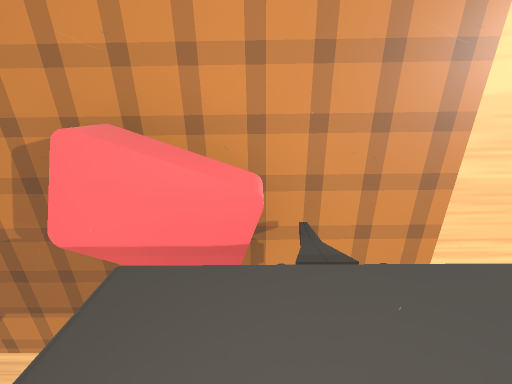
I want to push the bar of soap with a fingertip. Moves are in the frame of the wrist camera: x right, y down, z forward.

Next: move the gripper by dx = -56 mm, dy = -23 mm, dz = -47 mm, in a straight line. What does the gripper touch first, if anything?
The bar of soap

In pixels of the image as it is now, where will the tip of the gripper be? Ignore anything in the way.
(168, 179)

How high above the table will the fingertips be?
45 mm

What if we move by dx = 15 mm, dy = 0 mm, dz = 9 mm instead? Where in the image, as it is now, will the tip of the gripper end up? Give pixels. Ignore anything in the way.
(324, 223)

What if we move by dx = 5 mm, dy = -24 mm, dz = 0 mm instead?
(312, 182)
